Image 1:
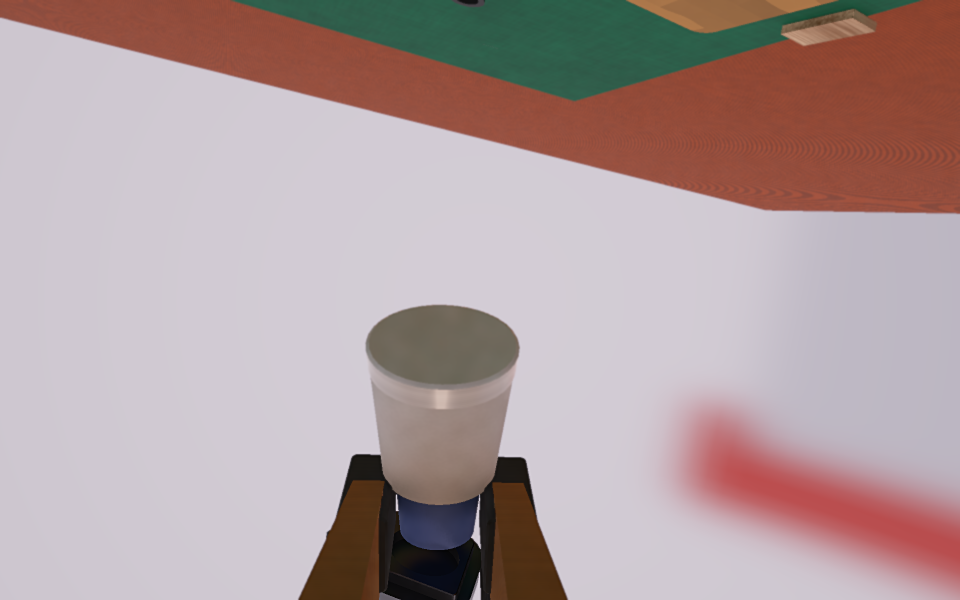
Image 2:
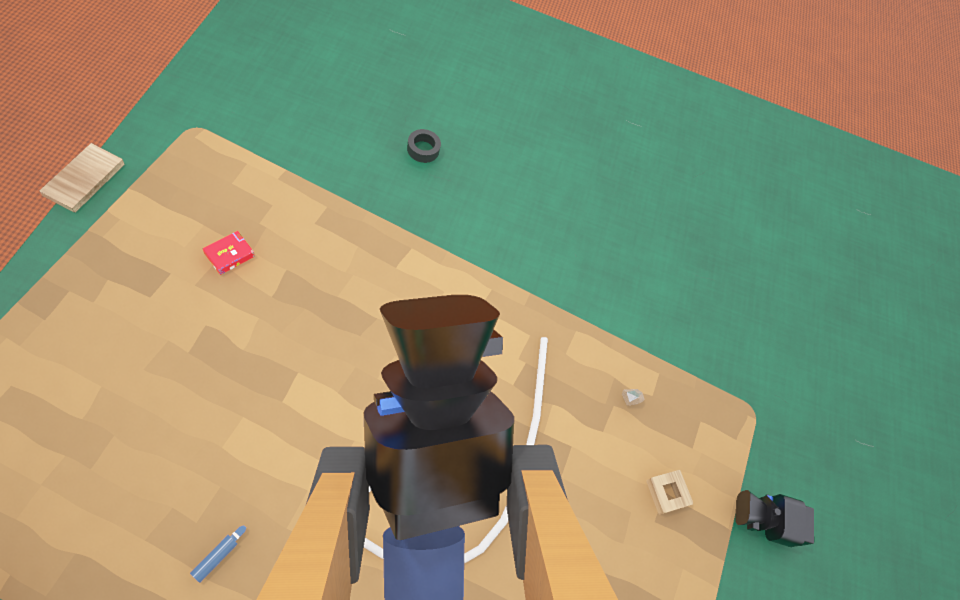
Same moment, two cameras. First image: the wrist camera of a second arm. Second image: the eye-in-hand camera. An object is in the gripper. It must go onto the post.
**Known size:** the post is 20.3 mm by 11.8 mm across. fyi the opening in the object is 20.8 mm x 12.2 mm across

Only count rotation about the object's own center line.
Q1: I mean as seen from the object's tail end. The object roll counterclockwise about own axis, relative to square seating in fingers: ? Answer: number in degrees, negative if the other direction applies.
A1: +19
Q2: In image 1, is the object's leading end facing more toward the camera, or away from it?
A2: toward
